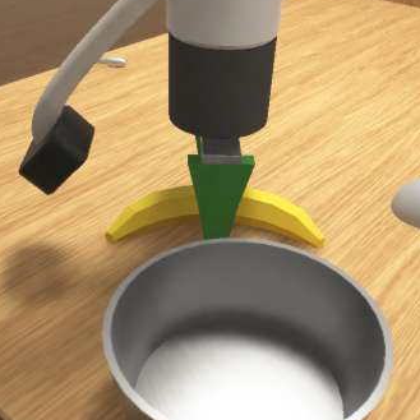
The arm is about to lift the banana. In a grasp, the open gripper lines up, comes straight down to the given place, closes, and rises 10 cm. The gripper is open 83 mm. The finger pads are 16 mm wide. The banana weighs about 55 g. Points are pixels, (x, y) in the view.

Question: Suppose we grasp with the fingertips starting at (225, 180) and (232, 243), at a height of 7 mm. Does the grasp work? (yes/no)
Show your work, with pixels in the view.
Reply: Way in: clear.
The fingers overlap it by 17 mm from their tips.
Width at the pads: 29 mm
Once gripped, the pads press on it head-on.
Weight: about 55 g
Center of mass: (215, 210), 13 mm horizontally from the middle of where it's gripped
The pads can hold that.
Answer: yes
